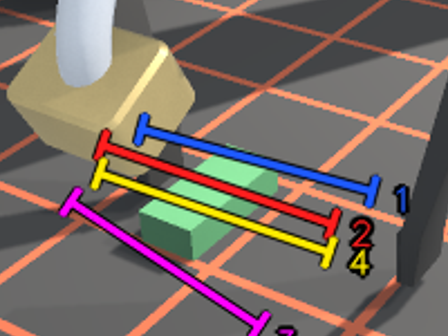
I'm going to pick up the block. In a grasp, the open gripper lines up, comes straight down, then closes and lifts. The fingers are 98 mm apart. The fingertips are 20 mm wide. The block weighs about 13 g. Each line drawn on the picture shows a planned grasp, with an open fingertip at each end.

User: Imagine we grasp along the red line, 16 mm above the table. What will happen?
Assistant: The fingers miss it, and close on air.
